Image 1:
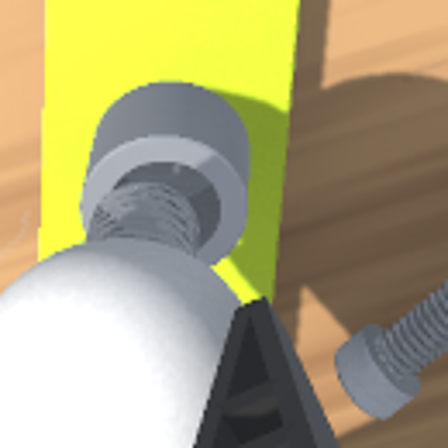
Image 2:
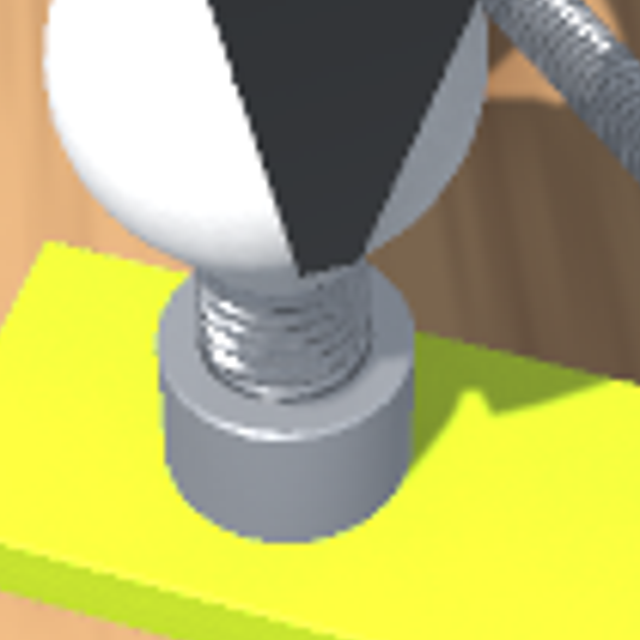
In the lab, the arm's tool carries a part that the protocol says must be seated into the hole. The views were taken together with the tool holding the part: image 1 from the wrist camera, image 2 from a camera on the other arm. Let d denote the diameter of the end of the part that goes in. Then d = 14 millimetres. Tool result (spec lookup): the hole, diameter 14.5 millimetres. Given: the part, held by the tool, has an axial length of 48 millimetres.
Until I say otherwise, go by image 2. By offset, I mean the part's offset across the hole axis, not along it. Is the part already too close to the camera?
Yes

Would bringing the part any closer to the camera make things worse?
Yes
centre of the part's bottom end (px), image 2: [285, 335]
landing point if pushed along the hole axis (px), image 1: [146, 215]
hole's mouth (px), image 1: [164, 210]
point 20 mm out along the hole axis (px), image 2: [281, 172]
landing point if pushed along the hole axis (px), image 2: [285, 356]
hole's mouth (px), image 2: [285, 334]
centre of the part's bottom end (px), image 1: [145, 227]
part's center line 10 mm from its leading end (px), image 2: [279, 257]

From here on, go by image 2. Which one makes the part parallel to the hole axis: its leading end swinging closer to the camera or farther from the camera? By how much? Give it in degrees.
0 degrees

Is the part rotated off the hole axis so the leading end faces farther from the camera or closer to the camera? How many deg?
0 degrees
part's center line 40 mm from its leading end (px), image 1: [106, 444]
